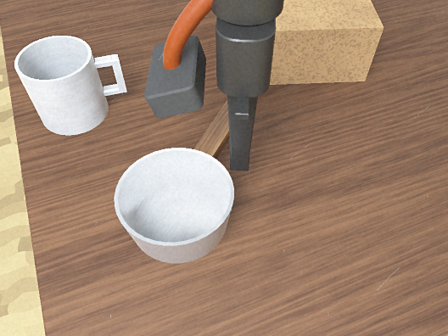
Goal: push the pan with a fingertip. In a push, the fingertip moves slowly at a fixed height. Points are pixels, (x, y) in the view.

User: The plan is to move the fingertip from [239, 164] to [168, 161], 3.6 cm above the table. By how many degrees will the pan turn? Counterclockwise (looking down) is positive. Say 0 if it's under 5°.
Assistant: 37
